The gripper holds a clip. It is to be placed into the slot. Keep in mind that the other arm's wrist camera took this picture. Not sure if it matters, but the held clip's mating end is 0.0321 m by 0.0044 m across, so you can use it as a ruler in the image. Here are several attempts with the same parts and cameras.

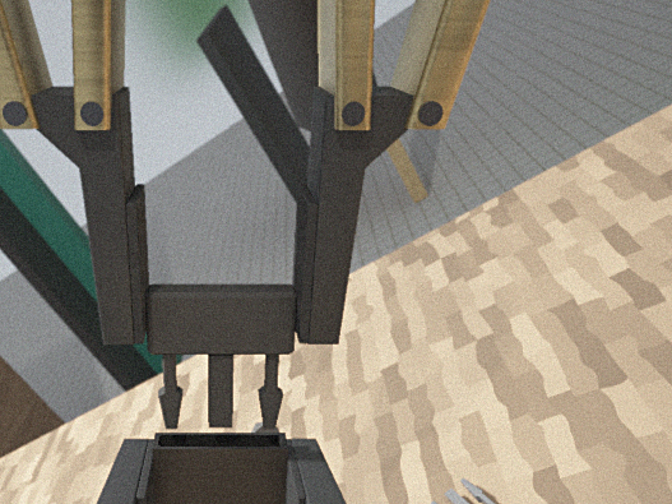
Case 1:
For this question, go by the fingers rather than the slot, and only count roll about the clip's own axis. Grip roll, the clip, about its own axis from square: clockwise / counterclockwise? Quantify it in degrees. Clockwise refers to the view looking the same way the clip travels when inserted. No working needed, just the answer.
0.0°
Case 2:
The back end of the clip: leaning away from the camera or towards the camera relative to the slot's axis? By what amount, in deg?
0.0°
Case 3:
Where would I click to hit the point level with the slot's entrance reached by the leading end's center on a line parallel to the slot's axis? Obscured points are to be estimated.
x=220, y=440
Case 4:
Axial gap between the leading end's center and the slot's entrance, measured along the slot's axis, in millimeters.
5.0 mm

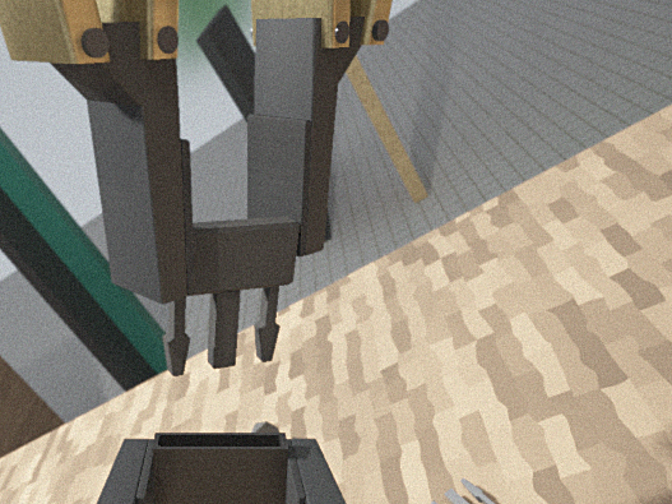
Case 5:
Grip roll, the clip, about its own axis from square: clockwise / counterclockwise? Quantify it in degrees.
Clockwise, 19.3°
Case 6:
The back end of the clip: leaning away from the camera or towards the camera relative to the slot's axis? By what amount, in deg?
Towards, 0.2°
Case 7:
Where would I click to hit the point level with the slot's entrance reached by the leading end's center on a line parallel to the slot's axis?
x=220, y=422
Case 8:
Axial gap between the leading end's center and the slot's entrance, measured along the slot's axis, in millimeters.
18.1 mm

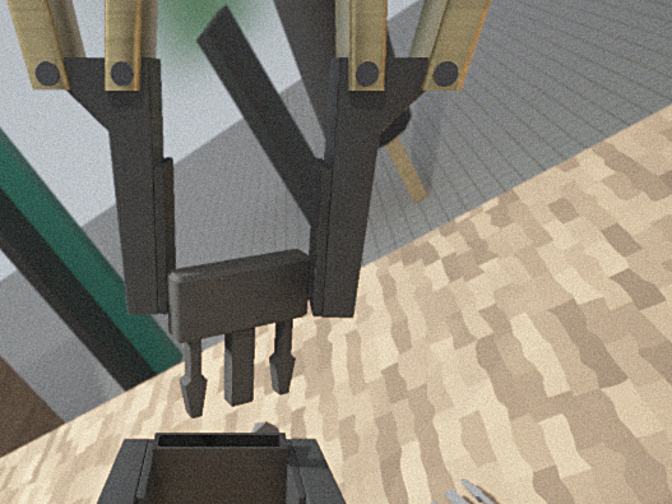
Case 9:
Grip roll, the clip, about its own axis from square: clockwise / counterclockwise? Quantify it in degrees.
Counterclockwise, 29.4°
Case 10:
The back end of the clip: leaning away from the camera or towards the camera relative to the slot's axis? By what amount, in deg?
Towards, 0.9°
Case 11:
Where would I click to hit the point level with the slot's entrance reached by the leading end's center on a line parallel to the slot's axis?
x=237, y=436
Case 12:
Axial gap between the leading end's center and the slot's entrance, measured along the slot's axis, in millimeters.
11.0 mm

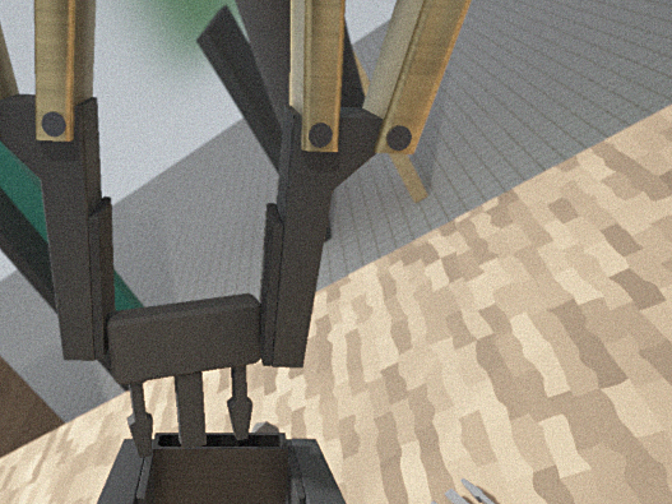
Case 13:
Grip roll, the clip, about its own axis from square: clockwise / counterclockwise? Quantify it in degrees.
Counterclockwise, 14.0°
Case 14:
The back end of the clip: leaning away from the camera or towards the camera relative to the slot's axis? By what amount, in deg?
Towards, 0.7°
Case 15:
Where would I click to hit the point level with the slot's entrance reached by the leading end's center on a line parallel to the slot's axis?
x=193, y=452
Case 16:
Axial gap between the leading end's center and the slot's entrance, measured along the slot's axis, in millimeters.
2.7 mm

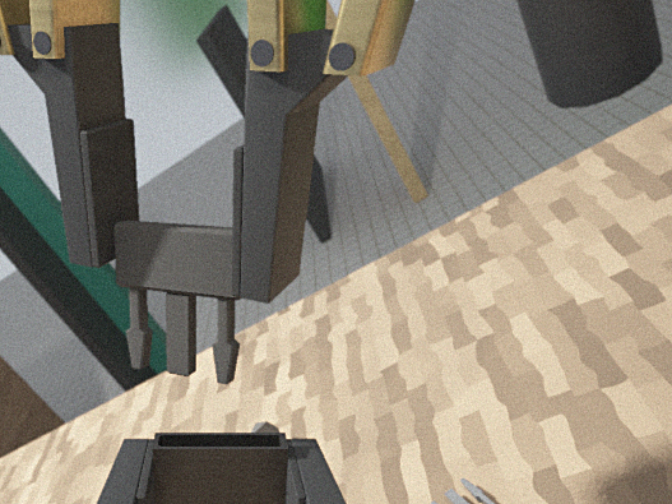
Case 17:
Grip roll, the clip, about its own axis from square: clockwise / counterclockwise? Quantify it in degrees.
Clockwise, 0.4°
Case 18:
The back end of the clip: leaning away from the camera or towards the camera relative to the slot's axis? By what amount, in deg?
Away, 8.6°
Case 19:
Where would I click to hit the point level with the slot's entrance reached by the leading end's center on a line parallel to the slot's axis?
x=183, y=428
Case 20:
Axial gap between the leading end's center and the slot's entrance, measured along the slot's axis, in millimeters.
17.2 mm
